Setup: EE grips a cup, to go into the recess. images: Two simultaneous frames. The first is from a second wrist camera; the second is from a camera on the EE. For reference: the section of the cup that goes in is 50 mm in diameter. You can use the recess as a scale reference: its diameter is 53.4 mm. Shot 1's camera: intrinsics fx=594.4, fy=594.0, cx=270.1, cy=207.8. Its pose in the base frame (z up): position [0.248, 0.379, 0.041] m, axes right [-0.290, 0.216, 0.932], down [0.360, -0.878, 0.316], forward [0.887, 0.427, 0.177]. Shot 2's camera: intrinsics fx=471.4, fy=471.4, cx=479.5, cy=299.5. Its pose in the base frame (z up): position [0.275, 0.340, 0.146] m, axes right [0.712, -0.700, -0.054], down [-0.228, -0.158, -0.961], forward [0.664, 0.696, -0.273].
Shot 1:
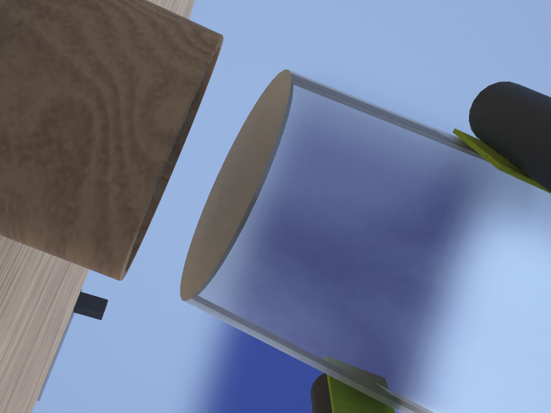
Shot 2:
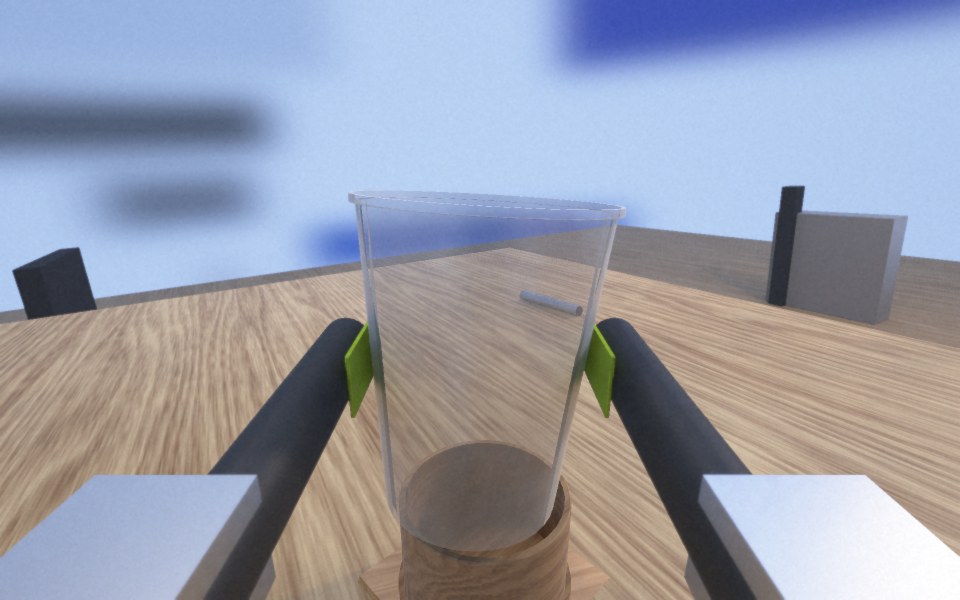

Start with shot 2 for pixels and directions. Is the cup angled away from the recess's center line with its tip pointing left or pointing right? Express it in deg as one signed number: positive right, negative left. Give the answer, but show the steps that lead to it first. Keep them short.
Tip at [470, 487]
50 mm back along its center line: [479, 330]
If it were straight, that would be at [469, 335]
The difference has a component of 10.2 px right
At about 3.69 px/mm, that's 10.2 / 3.69 = 2.8 mm
Its tail end leans asin(2.8 / 50) = 3° that way, so its tip points left
Final answer: -3
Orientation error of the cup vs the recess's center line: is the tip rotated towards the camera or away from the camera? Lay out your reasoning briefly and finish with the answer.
Tip at [470, 487]
50 mm back along its center line: [479, 330]
If it were straight, that would be at [469, 335]
The difference has a component of 5.5 px away from the camera
At about 1.44 px/mm, that's 5.5 / 1.44 = 3.8 mm
Its tail end leans asin(3.8 / 50) = 4° that way, so its tip points towards the camera
Final answer: Towards
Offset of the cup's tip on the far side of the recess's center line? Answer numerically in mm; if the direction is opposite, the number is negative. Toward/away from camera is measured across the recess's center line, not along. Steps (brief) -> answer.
Shot 2: tip at [470, 487], recess at [484, 491]
Shot 1: tip at [231, 183], recess at [173, 159]
Let g be the gap along the axis, d the offset away from shot 2's camera, and s the offset to the right in shot 2
s ≈ -4.6 mm
In shot 2 it looks 0.8 mm out along the axis: 0.75 g + 0.66 d + 0.01 s = 0.8
In shot 1 it looks 12.4 mm out along the axis: 1.0 g + 0.03 d + 0.01 s = 12.4
Solving: g = 12.8 mm, d = -13.3 mm
Final answer: -13.3
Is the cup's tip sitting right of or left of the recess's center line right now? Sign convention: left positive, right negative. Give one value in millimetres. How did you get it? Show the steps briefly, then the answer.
Tip at [470, 487], recess at [484, 491]
Gap along the axis ≈ 12.9 mm
Pushed straight in, it lands at [470, 521]
Its miss has a component of 14.2 px left
Scale that way ≈ 3.08 px/mm
Offset = 14.2 / 3.08 = 4.6 mm
Final answer: 4.6
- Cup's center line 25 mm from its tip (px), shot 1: [338, 232]
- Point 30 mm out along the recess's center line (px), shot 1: [296, 211]
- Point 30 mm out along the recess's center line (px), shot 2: [485, 414]
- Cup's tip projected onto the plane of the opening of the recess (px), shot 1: [171, 158]
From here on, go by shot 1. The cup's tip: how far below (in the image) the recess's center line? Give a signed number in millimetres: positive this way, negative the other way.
-0.1
